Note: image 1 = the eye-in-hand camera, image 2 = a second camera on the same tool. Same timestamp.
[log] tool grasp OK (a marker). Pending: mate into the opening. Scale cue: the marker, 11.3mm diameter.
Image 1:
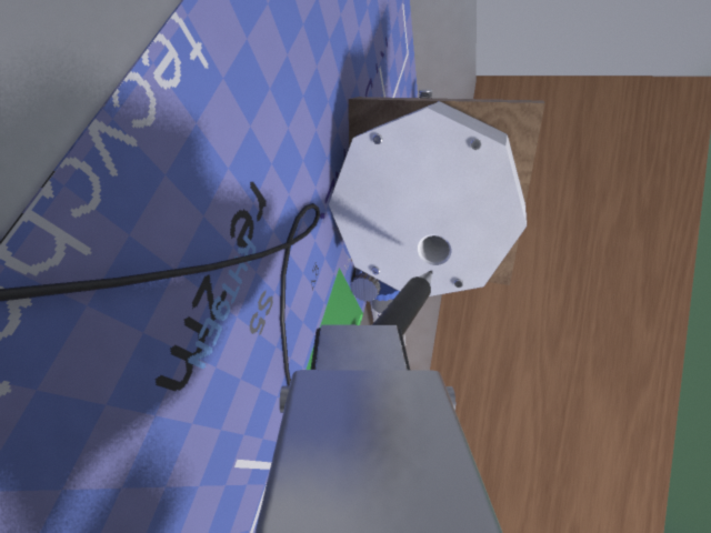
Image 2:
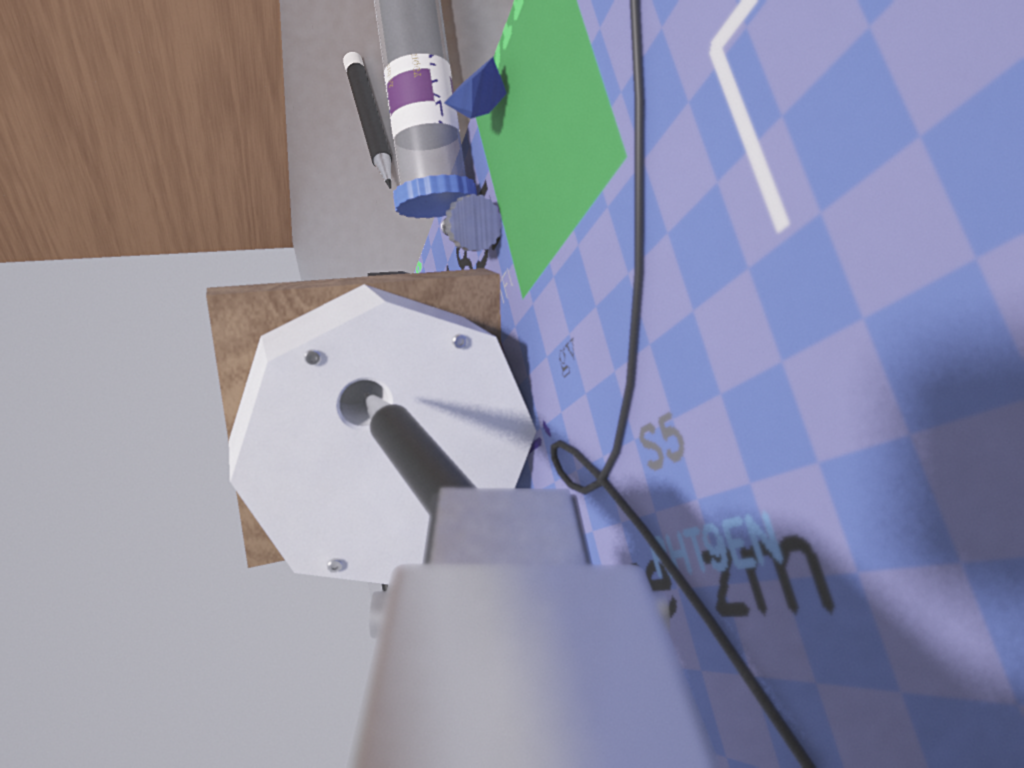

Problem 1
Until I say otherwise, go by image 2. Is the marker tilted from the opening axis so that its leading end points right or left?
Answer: Left

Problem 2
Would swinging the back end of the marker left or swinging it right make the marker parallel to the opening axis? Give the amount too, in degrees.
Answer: Left, 6 deg

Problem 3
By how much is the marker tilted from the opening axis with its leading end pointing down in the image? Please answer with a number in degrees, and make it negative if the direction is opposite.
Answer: -5

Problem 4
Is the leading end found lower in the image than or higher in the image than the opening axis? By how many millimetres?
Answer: Higher, 6.6 mm
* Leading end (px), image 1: x=431, y=271
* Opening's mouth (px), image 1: x=434, y=250
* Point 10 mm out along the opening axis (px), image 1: x=430, y=258
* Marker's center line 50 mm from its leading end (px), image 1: x=397, y=317
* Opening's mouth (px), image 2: x=364, y=404
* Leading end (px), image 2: x=366, y=393
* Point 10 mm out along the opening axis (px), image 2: x=371, y=415
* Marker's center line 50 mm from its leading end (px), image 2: x=431, y=474
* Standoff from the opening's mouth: 10.2 mm
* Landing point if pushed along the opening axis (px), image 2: x=359, y=383
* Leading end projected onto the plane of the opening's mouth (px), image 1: x=435, y=262
